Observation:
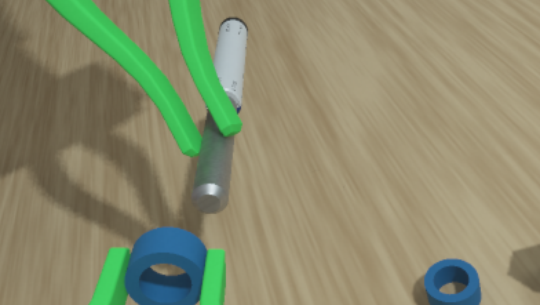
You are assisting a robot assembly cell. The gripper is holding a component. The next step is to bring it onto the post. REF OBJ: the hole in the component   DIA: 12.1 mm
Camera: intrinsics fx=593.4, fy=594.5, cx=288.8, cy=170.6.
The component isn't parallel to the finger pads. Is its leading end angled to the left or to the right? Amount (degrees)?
Left, 2°
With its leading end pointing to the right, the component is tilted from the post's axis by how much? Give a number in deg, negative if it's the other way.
-1
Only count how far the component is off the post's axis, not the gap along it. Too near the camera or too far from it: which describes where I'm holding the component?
Too far from it.
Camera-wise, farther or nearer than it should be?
Farther
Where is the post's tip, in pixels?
(209, 203)
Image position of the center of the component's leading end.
(170, 256)
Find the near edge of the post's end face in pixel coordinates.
(210, 194)
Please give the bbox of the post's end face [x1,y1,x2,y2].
[197, 194, 220, 212]
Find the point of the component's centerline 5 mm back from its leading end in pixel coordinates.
(167, 270)
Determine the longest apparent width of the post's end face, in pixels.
23 px
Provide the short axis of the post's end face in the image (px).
18 px
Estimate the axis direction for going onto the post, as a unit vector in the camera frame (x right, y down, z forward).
[-0.03, -0.54, 0.84]
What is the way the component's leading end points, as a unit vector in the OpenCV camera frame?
[-0.05, -0.52, 0.85]
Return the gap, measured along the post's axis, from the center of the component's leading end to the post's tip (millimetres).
19 mm
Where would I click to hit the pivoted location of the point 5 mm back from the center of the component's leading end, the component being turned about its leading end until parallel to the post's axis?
(167, 270)
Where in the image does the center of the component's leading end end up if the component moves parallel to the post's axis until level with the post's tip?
(180, 209)
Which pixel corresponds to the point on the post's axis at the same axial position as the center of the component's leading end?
(202, 250)
